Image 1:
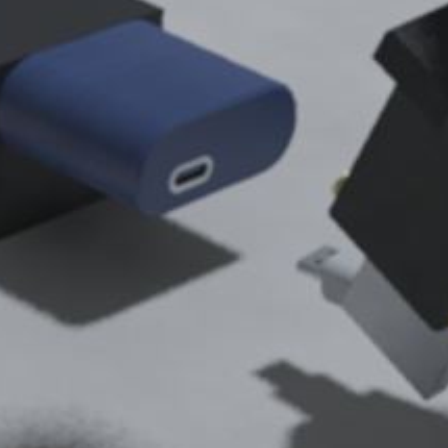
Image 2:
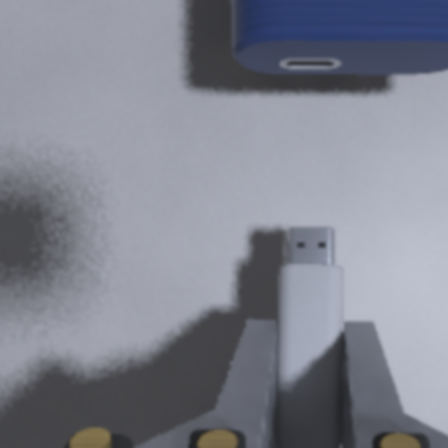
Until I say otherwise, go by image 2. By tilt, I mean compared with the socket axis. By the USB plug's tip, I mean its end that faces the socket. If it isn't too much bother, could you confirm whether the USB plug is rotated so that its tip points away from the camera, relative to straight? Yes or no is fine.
Yes
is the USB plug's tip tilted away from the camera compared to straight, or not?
yes
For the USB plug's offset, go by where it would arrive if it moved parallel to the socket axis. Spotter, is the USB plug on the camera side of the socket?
No
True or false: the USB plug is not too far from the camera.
False
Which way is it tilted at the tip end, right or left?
right
